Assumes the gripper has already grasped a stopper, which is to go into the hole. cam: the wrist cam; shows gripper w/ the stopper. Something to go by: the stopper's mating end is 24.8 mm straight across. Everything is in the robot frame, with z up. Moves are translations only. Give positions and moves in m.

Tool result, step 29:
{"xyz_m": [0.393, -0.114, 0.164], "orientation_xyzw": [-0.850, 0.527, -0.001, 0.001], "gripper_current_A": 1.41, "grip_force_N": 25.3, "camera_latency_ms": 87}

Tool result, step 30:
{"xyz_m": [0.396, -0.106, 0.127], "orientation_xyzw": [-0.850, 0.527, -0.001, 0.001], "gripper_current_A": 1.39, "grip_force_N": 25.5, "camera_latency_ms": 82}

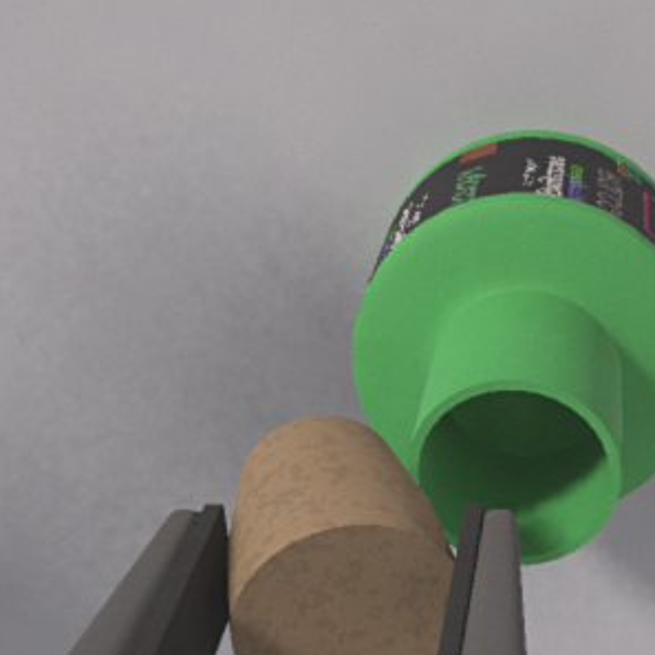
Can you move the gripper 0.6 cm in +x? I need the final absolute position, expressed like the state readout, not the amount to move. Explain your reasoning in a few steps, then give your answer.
Now at [0.396, -0.106, 0.127]
Move by [0.006, 0.000, 0.000]
x: 0.396 + 0.006 = 0.402
y: -0.106 + 0.000 = -0.106
z: 0.127 + 0.000 = 0.127
Answer: [0.402, -0.106, 0.127]
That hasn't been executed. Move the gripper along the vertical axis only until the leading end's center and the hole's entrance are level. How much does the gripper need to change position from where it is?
[0.000, 0.000, -0.010]
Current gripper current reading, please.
1.39 A
